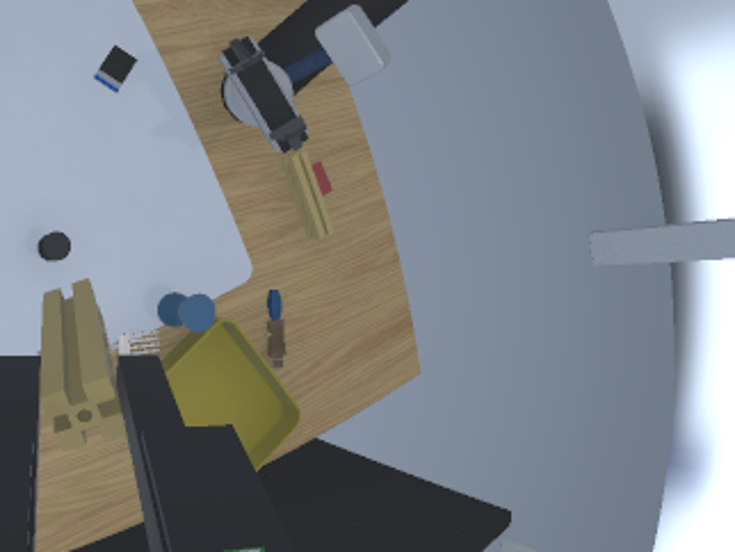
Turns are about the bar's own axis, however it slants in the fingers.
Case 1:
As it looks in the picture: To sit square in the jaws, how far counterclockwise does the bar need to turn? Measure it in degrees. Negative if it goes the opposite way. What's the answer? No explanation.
-19.7
